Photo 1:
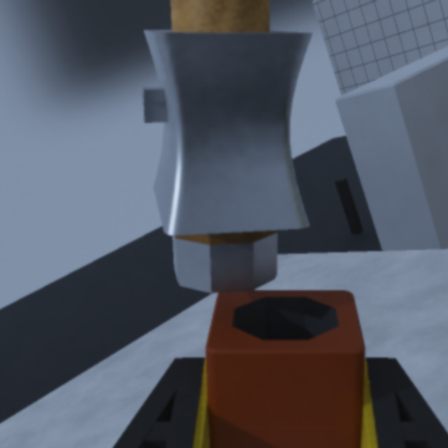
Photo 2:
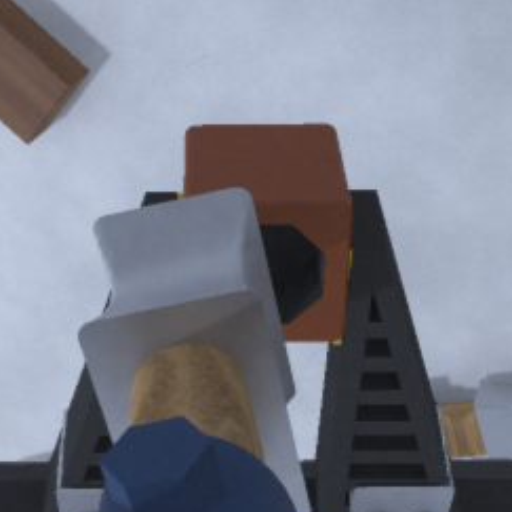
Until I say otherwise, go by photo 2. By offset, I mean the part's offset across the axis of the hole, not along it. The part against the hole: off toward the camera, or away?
toward the camera
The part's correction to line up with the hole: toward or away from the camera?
Away
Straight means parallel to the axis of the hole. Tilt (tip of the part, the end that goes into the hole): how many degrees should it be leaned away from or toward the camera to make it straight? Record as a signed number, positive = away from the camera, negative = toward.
-2°
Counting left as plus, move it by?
-8.9 mm
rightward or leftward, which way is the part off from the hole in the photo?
leftward
